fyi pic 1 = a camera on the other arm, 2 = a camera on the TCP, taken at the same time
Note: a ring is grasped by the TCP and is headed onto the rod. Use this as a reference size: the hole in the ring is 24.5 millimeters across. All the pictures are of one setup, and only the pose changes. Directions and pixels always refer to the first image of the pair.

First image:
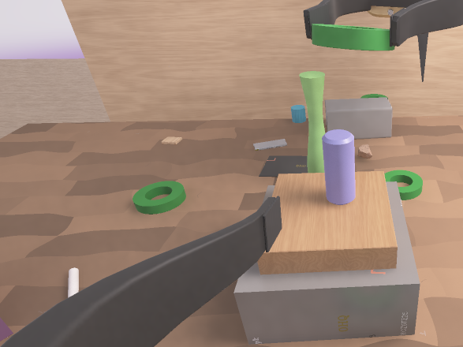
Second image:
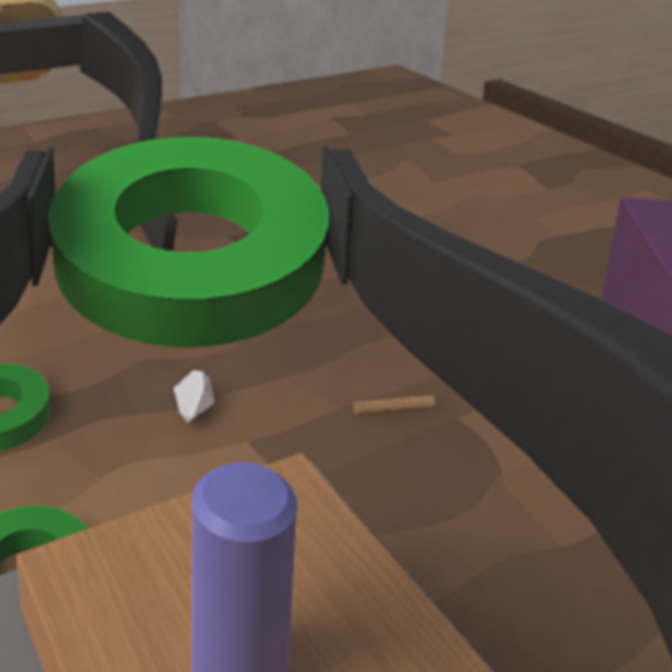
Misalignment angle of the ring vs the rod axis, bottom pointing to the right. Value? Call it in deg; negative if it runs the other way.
-4

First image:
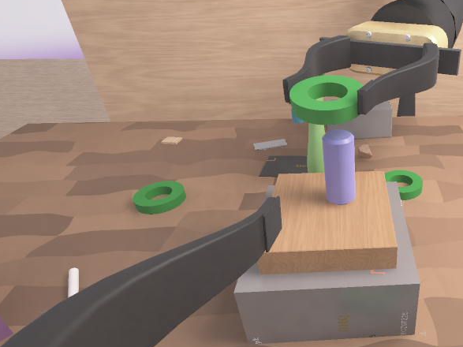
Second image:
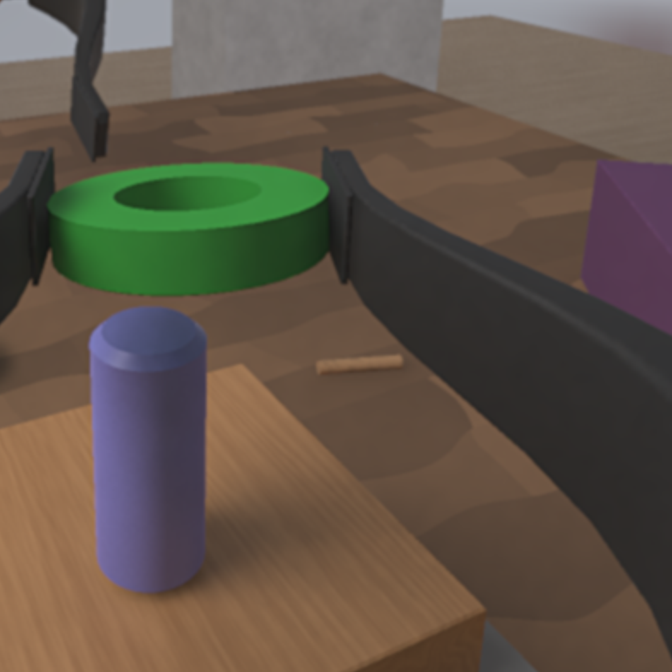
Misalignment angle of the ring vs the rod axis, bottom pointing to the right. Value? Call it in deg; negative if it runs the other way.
1

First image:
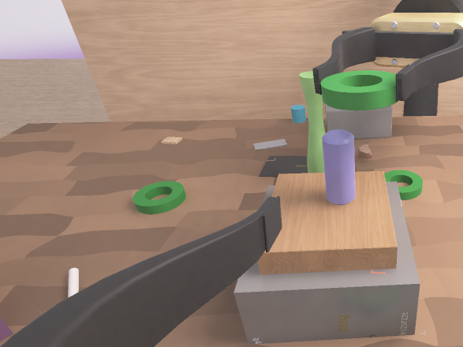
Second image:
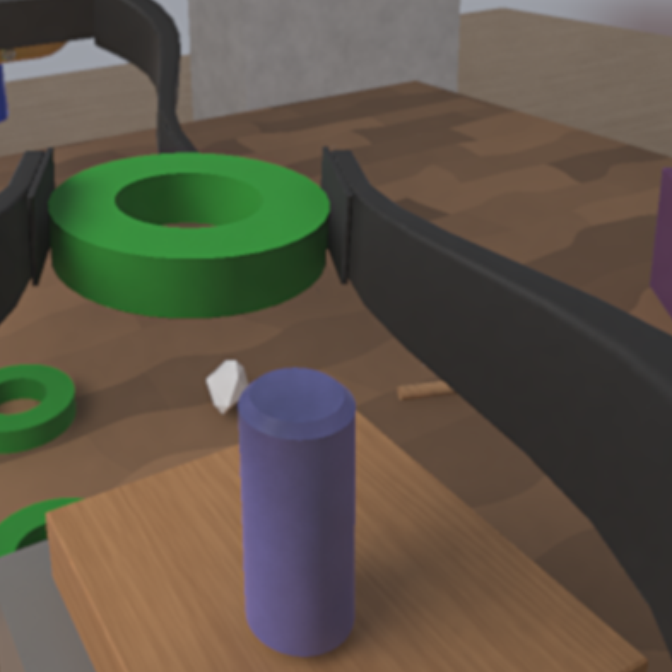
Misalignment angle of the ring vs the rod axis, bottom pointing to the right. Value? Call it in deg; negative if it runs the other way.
2

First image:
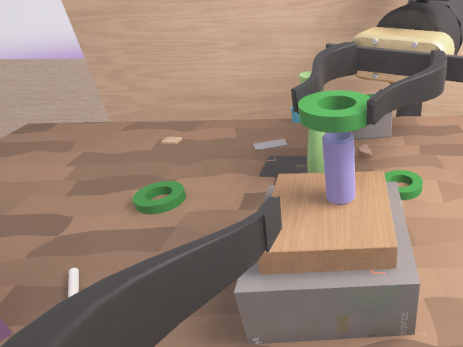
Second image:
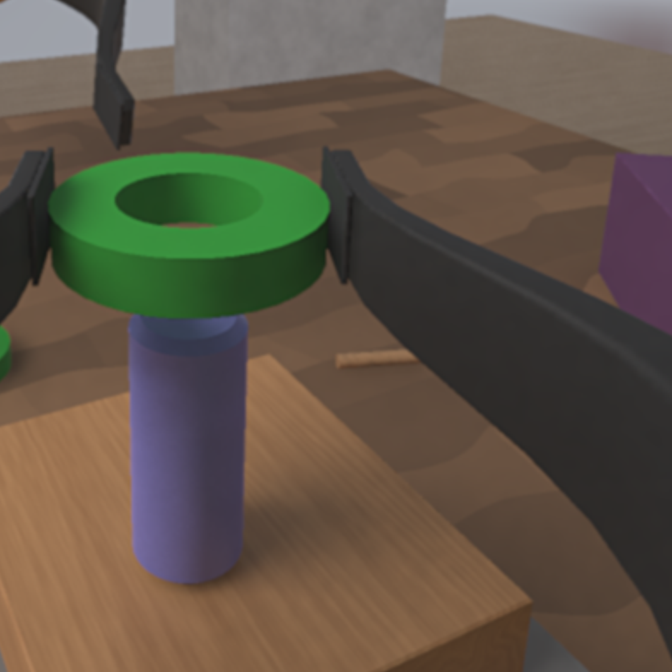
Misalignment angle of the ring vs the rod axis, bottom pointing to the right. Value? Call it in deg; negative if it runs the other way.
0

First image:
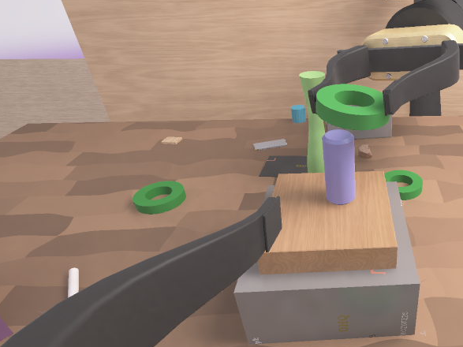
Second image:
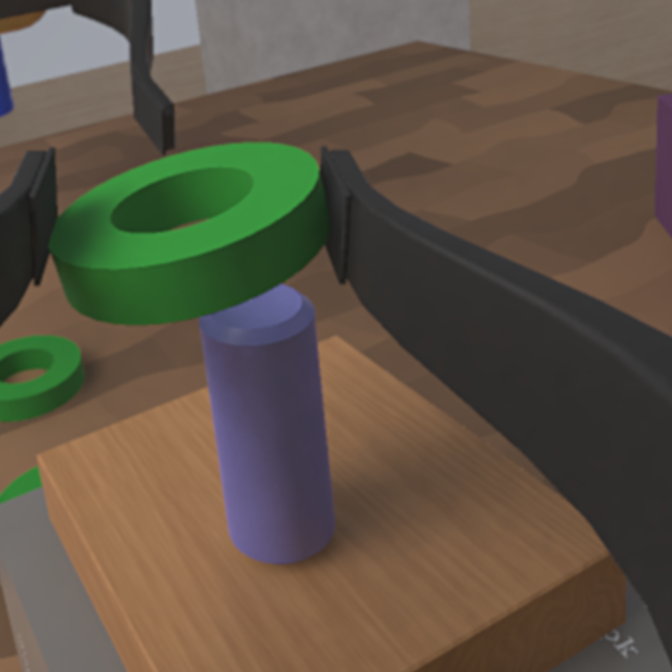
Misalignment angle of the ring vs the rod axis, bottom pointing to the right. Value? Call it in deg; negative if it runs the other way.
-7
